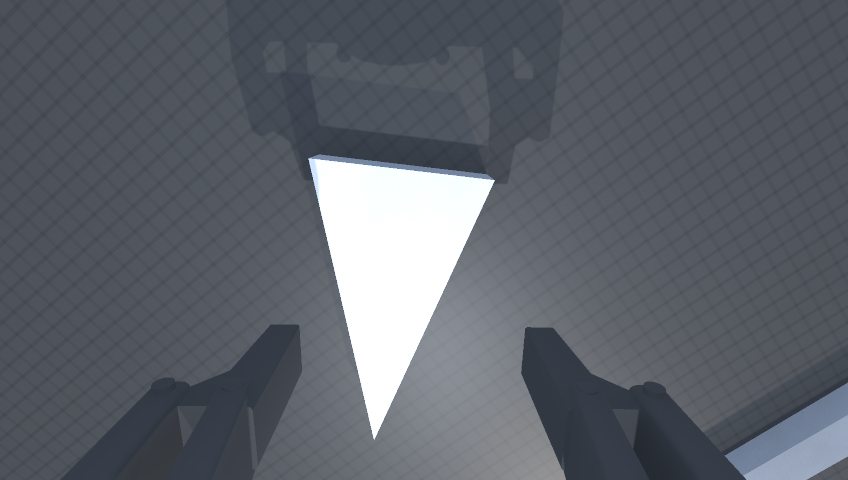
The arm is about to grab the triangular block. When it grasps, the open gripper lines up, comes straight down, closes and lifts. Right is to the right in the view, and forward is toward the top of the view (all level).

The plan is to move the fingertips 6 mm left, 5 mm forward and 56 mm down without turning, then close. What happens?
The fingers miss it, and close on air.

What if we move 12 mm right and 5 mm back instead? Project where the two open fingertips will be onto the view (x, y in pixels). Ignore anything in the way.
(342, 363) and (561, 365)

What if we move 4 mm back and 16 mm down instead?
(314, 335) and (511, 337)

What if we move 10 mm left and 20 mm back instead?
(274, 405) and (488, 407)

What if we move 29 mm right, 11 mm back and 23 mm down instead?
(400, 342) and (585, 344)
